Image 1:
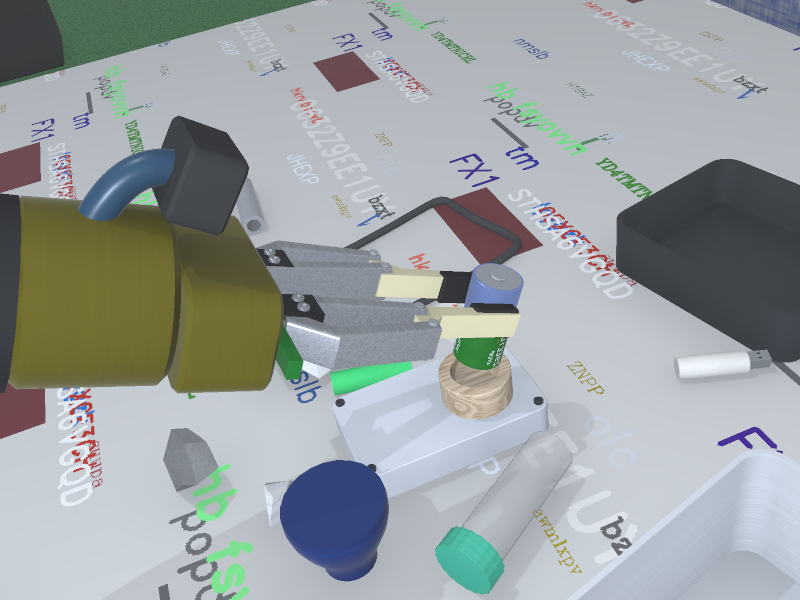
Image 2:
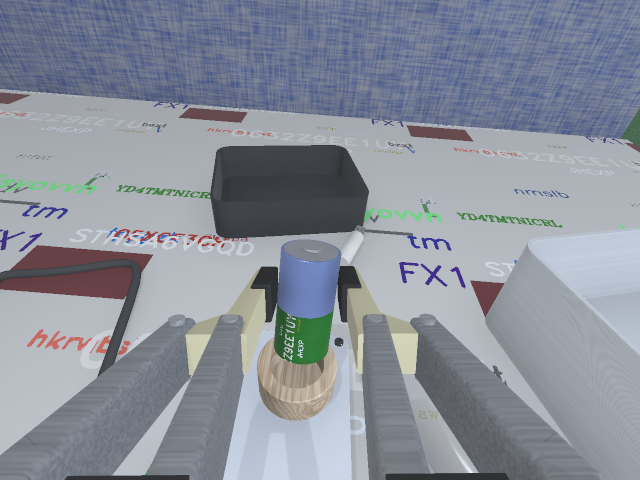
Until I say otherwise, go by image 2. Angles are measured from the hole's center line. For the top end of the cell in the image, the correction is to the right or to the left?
left
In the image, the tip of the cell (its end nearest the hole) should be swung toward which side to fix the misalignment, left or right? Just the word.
right
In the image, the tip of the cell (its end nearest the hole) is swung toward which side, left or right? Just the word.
left
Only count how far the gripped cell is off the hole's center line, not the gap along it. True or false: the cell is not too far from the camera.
False
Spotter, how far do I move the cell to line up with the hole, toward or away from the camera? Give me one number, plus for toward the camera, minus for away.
+1.9 mm
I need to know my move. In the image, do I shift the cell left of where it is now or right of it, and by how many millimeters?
Left of it, 1.5 mm
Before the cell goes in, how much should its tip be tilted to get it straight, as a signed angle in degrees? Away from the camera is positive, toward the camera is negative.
+18°
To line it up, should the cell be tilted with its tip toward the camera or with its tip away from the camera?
Tilt it 18° with its tip away from the camera.
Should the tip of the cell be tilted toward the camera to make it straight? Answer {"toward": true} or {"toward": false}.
{"toward": false}
